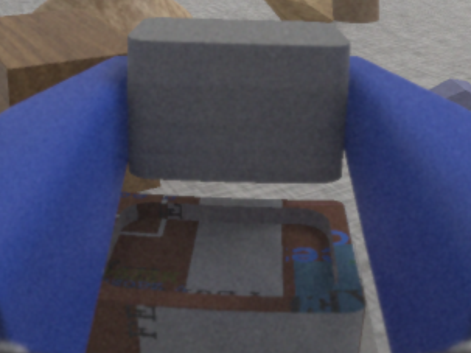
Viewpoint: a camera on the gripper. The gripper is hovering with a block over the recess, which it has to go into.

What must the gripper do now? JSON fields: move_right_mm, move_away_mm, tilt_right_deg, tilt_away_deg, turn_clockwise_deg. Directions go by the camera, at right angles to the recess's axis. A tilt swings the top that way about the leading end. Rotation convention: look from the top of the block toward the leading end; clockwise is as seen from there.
{"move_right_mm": -2.6, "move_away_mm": -11.3, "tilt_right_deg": -1, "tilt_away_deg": -4, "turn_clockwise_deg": 3}
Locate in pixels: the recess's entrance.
(220, 245)
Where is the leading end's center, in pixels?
(235, 155)
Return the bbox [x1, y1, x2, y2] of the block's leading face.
[124, 130, 345, 183]
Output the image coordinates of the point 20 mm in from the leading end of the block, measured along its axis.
(238, 51)
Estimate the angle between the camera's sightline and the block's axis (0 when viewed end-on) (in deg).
70 deg
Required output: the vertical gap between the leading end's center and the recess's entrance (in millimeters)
12.9 mm
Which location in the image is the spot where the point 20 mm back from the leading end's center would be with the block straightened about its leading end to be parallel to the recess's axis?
(236, 53)
